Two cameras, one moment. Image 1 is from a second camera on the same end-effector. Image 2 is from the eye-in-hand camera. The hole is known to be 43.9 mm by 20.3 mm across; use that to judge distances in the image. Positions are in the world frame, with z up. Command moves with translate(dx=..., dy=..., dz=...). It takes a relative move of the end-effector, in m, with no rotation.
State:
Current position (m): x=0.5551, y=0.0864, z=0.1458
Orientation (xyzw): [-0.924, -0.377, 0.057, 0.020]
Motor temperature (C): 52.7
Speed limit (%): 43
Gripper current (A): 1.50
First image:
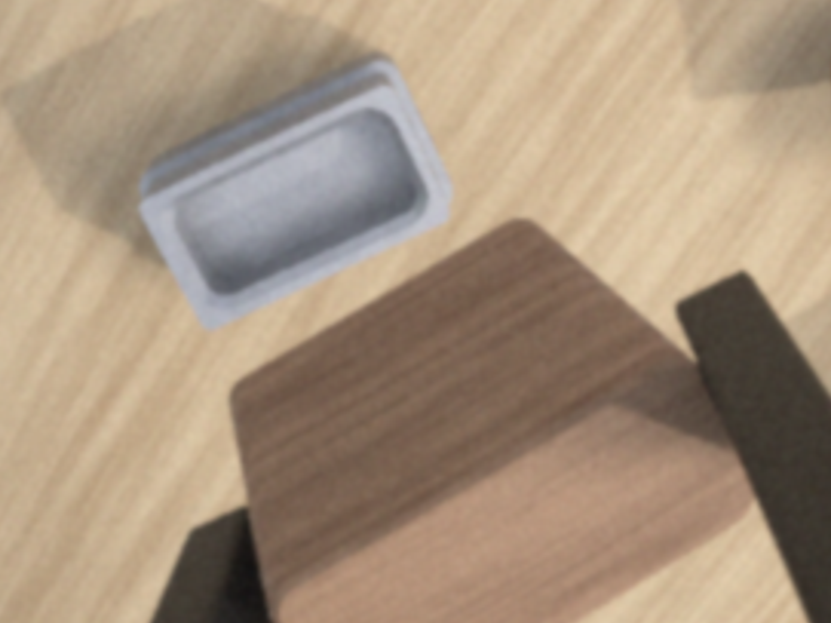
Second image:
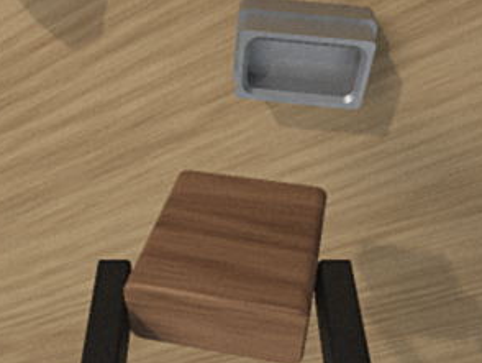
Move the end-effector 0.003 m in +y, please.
translate(dx=0.0000, dy=0.0030, dz=0.0000)
